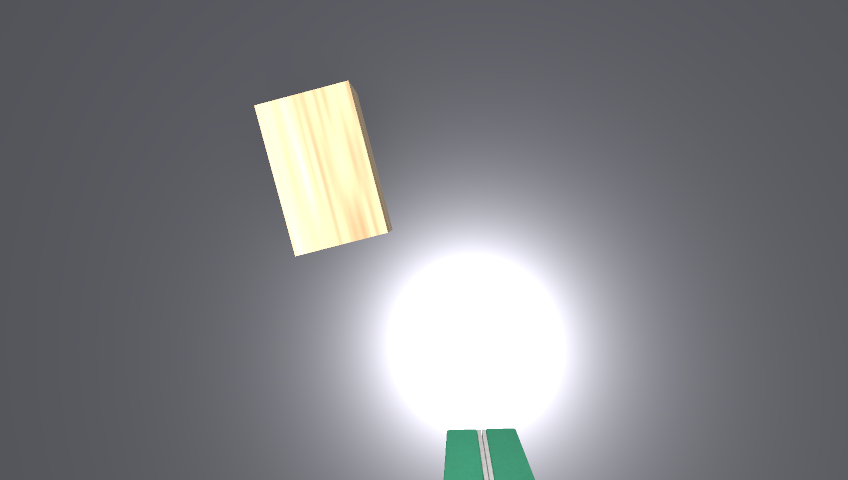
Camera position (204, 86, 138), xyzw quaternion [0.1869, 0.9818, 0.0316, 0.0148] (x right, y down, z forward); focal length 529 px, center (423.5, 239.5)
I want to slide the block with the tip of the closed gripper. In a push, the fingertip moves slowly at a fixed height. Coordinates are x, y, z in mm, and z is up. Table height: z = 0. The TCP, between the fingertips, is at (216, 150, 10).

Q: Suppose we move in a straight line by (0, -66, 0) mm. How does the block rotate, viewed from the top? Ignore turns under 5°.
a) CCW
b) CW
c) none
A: a

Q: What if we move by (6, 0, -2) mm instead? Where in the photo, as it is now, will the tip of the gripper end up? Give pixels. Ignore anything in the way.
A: (460, 467)

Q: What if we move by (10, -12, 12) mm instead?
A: (428, 456)

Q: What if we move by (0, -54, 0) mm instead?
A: (400, 261)

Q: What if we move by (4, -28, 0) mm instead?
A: (423, 365)
